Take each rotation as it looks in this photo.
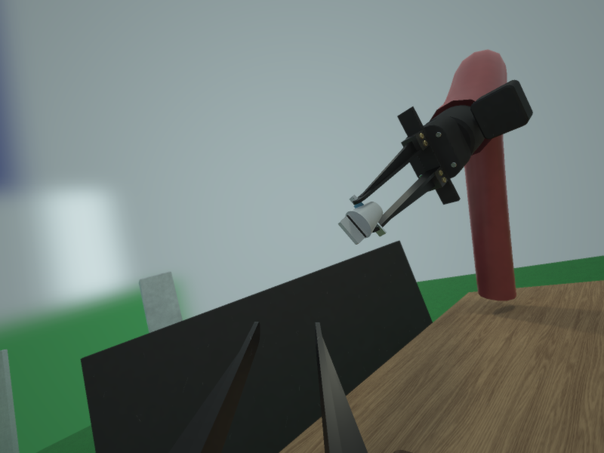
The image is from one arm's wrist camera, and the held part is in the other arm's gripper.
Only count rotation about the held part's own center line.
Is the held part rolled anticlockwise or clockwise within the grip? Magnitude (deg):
Anticlockwise, 16°
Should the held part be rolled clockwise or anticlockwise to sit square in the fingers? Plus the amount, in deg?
Clockwise, 16°
